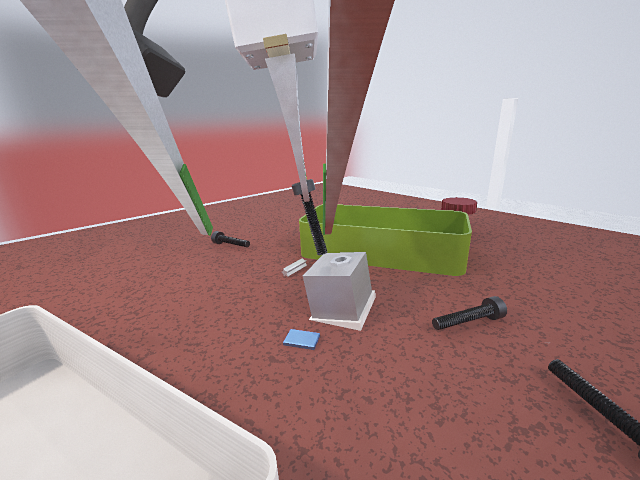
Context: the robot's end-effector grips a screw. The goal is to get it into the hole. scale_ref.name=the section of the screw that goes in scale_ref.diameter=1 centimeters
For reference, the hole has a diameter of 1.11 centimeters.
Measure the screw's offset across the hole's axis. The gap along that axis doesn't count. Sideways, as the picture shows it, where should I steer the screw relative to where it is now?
Further right
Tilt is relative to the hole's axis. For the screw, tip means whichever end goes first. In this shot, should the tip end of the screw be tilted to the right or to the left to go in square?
It should be tilted to the left.
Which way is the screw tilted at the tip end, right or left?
Right
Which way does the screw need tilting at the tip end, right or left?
Left
